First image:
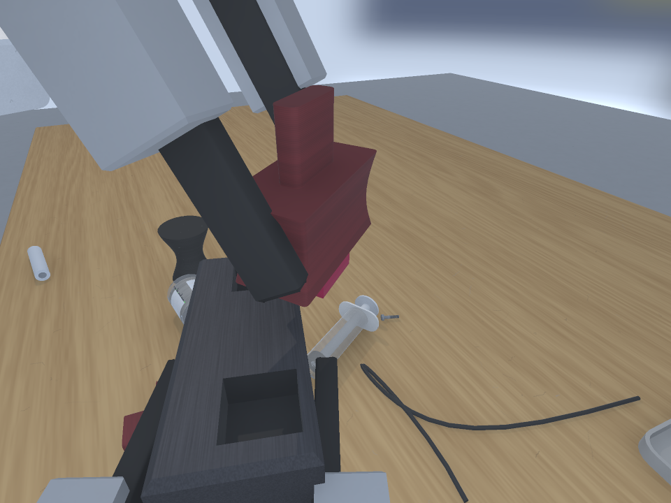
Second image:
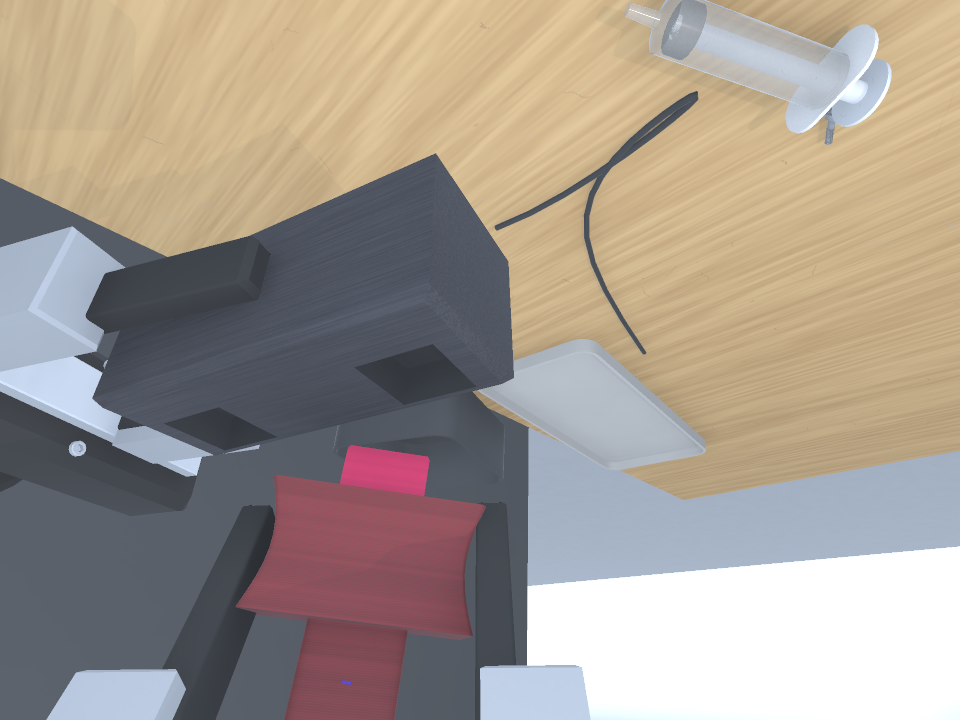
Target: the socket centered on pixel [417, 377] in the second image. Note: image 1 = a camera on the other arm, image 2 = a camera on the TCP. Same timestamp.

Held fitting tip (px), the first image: [311, 273]
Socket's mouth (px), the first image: [259, 274]
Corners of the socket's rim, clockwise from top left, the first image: [234, 263], [283, 259], [286, 286], [231, 291]
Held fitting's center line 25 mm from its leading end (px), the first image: [309, 212]
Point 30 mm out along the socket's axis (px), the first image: [251, 205]
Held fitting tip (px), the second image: [389, 462]
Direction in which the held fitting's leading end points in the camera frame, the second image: [0.10, -0.87, 0.49]
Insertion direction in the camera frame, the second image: [-0.01, -0.85, 0.53]
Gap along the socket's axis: 0.0109 m
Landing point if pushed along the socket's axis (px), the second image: [392, 425]
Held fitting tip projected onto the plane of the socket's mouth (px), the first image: [312, 298]
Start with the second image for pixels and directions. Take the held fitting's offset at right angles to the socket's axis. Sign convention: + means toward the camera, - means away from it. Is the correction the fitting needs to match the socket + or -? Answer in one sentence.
The correction is +.
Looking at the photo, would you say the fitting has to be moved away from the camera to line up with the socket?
No
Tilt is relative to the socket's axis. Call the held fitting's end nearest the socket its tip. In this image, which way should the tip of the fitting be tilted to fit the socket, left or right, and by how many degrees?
Left, 5.9 degrees
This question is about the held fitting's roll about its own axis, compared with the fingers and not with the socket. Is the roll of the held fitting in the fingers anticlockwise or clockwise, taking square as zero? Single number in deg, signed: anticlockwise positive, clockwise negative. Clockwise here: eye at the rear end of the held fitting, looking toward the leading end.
-9.6
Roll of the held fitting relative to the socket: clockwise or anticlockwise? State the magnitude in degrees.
35.6° clockwise
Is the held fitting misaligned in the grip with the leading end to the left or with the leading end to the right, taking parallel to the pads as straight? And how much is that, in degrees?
6.4° right
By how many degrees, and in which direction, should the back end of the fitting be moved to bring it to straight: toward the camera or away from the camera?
3.7°, toward the camera
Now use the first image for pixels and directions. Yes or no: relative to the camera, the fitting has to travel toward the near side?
No
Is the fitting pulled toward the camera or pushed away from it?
pulled
